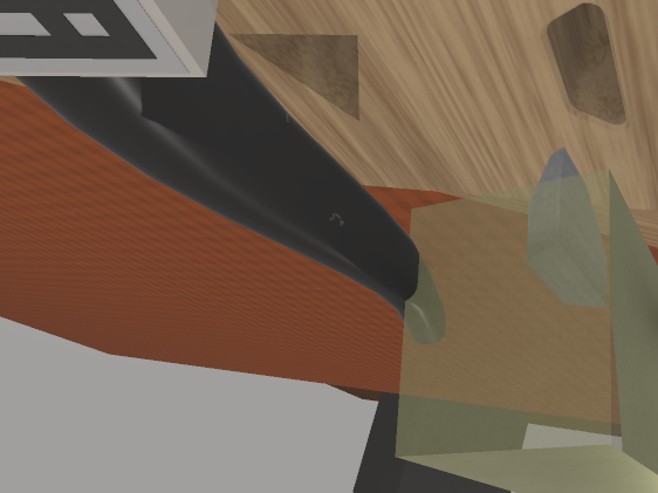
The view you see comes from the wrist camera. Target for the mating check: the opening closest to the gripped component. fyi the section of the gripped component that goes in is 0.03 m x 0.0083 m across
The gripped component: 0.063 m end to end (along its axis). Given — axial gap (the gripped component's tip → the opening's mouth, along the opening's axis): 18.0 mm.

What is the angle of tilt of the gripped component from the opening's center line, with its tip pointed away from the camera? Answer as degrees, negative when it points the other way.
4

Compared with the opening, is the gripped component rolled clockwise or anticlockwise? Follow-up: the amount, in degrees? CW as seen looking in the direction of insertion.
anticlockwise, 7 deg

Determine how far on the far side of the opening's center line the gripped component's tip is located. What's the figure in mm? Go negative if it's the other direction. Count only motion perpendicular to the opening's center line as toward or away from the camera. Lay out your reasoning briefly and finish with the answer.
Tip at [566, 169], opening at [586, 74]
Gap along the axis ≈ 18.0 mm
Pushed straight in, it lands at [586, 92]
Its miss has a component of 17.0 px further from the camera
Scale that way ≈ 3.22 px/mm
Offset = 17.0 / 3.22 = 5.3 mm
Answer: 5.3

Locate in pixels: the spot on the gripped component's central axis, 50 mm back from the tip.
[565, 408]

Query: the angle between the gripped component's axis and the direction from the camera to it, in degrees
57 deg
